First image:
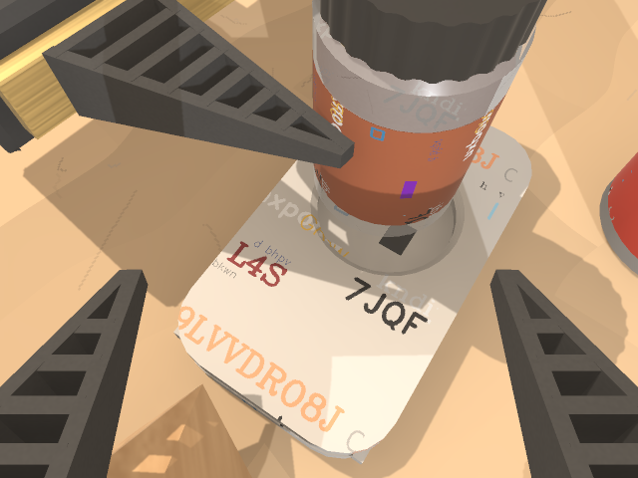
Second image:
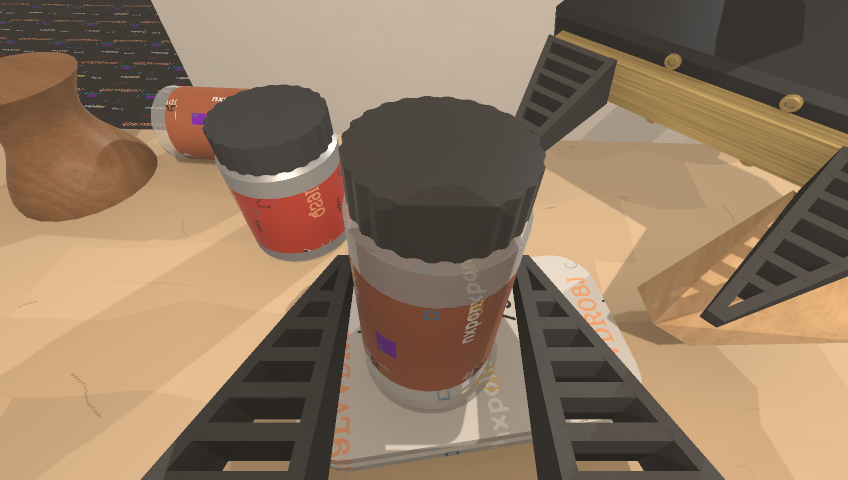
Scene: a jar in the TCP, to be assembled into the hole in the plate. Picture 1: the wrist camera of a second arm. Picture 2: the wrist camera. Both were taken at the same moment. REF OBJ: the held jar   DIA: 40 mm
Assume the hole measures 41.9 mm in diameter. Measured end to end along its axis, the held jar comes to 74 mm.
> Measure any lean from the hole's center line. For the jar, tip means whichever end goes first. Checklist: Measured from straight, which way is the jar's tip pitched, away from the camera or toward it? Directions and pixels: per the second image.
The tip is pitched 2° toward the camera.
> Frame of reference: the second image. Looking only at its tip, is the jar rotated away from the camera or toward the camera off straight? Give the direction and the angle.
Toward the camera, 2°
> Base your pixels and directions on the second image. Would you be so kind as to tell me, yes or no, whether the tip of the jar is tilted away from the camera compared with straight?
No
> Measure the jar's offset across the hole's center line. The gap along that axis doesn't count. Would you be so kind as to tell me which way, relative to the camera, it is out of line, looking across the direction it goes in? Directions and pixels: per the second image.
Toward the camera
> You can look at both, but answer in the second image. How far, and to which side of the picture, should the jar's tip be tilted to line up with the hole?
3° to the right
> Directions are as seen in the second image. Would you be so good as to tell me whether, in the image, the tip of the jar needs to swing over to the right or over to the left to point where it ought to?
It needs to swing 3° over to the right.
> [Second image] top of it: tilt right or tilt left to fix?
left
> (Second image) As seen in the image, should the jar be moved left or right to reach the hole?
Right
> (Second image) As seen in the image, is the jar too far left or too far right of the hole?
Too far left
